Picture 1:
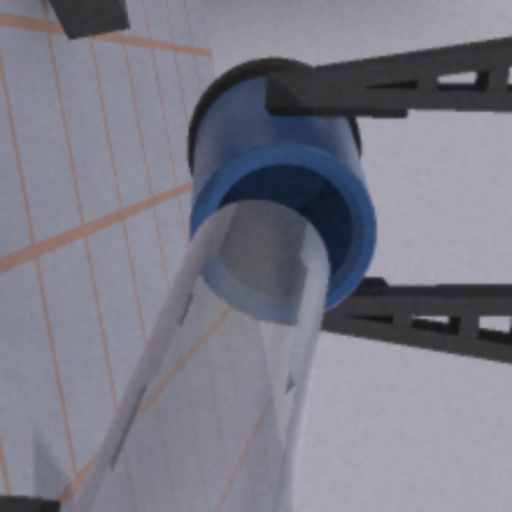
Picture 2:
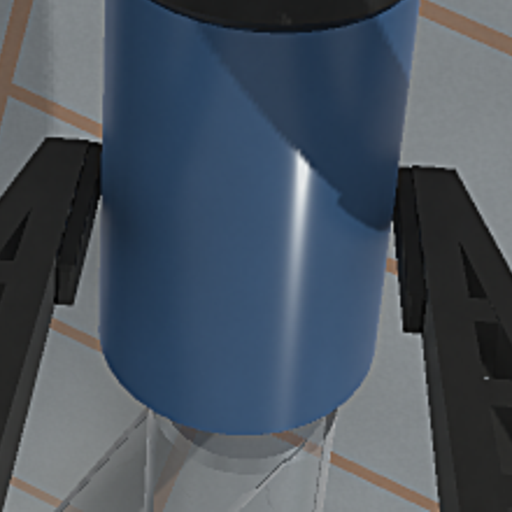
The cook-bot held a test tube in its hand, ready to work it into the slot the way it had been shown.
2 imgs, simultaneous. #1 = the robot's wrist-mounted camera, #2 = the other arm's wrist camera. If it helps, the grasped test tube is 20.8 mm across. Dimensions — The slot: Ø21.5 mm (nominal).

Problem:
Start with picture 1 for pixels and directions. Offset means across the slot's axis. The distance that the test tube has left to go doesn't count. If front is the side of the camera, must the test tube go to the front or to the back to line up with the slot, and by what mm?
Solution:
To the front, 0.6 mm.
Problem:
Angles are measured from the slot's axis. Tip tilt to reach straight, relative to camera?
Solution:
2° toward the camera.
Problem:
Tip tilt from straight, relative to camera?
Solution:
2° away from the camera.
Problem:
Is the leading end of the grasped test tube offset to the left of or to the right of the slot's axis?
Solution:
Left
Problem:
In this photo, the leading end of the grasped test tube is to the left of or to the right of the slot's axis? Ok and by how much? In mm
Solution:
Left, 4.2 mm
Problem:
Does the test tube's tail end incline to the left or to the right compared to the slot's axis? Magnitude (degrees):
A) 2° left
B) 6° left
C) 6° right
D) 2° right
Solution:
B
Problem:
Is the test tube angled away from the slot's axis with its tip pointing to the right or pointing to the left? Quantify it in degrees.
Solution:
Right, 6°
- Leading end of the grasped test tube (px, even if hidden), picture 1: (258, 266)
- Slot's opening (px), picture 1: (283, 234)
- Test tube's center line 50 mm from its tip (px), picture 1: (218, 401)
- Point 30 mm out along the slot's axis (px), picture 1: (290, 303)
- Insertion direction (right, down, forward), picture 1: [0.02, -0.28, 0.96]
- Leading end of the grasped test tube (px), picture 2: (244, 384)
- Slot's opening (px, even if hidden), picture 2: (237, 328)
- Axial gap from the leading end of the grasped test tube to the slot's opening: 12.1 mm
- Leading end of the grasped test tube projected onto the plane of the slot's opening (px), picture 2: (250, 301)
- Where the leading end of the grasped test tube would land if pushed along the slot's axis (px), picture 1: (256, 240)
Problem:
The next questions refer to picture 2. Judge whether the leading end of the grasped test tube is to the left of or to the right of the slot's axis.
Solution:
Right
